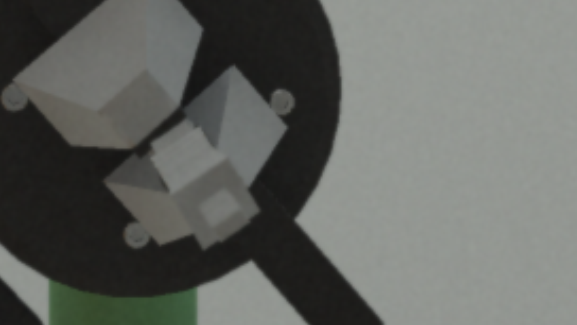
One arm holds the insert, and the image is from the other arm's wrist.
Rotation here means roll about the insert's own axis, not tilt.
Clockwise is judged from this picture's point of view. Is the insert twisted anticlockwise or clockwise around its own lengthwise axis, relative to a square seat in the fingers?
Clockwise
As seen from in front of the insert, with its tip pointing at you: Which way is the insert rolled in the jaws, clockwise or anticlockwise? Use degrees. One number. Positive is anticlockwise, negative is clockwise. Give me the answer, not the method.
-10
